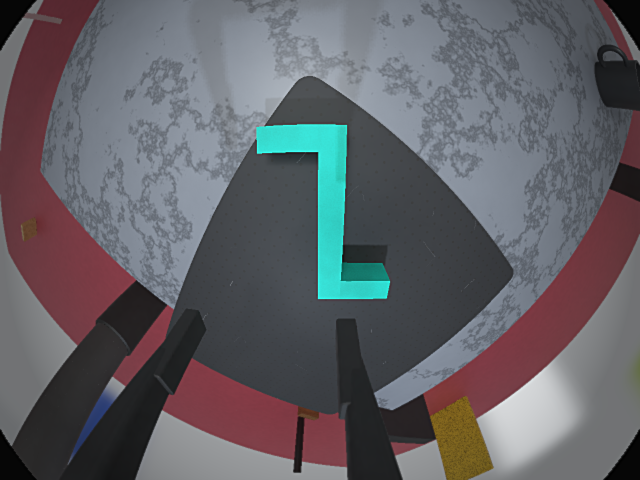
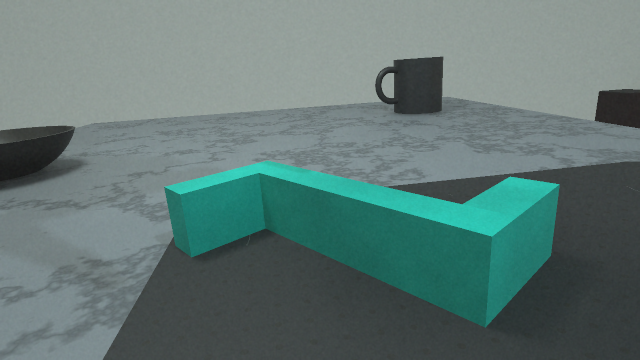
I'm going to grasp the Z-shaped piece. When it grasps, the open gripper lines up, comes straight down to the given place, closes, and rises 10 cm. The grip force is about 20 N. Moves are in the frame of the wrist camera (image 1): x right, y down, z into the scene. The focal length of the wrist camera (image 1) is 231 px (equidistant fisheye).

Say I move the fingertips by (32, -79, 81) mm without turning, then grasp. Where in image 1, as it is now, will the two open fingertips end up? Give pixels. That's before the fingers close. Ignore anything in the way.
(287, 191) and (369, 192)

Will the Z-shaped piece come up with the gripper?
Yes
